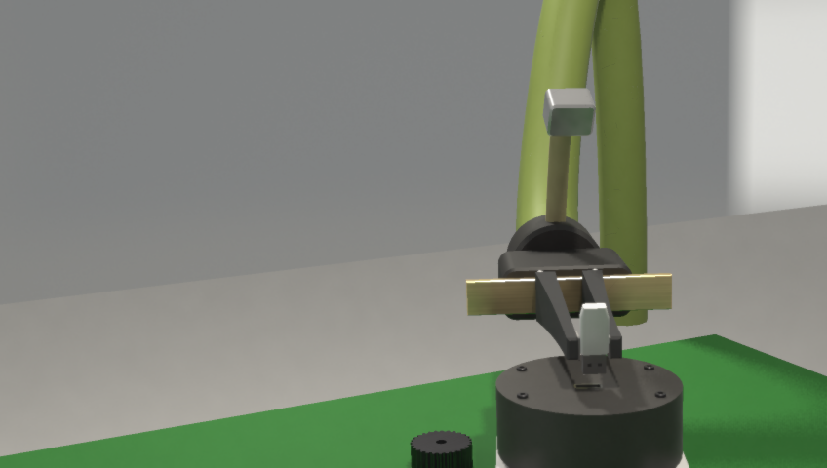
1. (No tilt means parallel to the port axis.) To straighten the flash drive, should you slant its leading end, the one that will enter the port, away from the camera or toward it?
toward
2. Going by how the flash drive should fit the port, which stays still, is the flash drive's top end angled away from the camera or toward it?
The top end is angled 10.6 degrees toward the camera.
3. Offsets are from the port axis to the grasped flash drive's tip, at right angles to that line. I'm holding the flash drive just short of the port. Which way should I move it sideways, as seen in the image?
Left.
